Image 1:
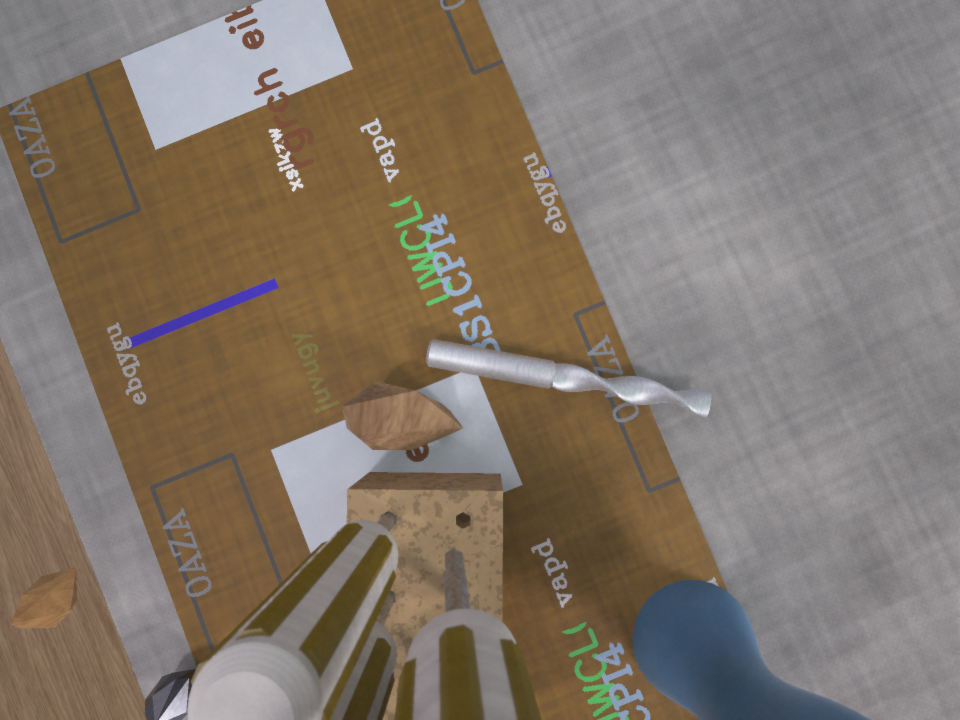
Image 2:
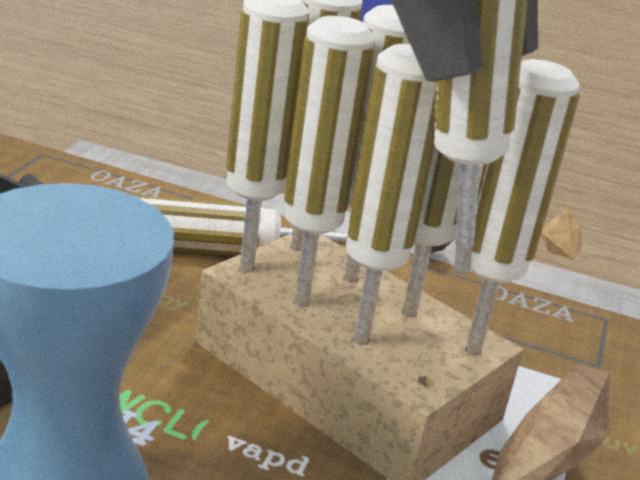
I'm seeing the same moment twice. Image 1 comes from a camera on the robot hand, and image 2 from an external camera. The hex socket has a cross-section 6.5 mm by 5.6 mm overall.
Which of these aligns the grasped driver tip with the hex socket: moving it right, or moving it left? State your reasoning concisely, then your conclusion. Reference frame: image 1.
Tip at [453, 557], hex socket at [462, 520]
Gap along the axis ≈ 47.6 mm
Pushed straight in, it lands at [462, 511]
Its miss has a component of 2.0 px left
Scale that way ≈ 2.54 px/mm
Offset = 2.0 / 2.54 = 0.8 mm
So: Right
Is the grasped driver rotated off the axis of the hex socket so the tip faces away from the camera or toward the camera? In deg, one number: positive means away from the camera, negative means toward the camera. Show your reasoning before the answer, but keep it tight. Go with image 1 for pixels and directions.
If it were straight, the grasped driver would be seen about 21° from end-on
It's seen about 26° from end-on
Its tail end leans 26 - 21 = 5° away from the camera, so its tip points toward the camera
So: -5
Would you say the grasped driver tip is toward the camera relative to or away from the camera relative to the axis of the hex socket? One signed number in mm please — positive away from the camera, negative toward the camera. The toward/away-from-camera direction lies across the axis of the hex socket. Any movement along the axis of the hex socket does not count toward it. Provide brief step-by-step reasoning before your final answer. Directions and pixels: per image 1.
Image 1: tip at [453, 557], hex socket at [462, 520]
Image 2: tip at [462, 270], hex socket at [426, 381]
Let g be the gap along the axis, d the offset away from image 1's camera, and s the offset to the right in image 1
s ≈ -0.8 mm
In image 1 it looks 10.5 mm out along the axis: 0.29 g + 0.96 d + 0.01 s = 10.5
In image 2 it looks 37.5 mm out along the axis: 0.81 g + 0.37 d - 0.46 s = 37.5
Solving: g = 47.4 mm, d = -3.4 mm
So: -3.4
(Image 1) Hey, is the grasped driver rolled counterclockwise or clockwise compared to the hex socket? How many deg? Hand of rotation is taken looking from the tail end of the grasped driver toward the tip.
Counterclockwise, 2°
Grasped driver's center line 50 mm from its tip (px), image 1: [464, 681]
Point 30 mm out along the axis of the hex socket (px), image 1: [458, 547]
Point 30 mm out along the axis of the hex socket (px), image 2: [442, 310]
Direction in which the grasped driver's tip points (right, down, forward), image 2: [0.01, 0.86, 0.52]
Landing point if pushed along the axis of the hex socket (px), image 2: [434, 385]
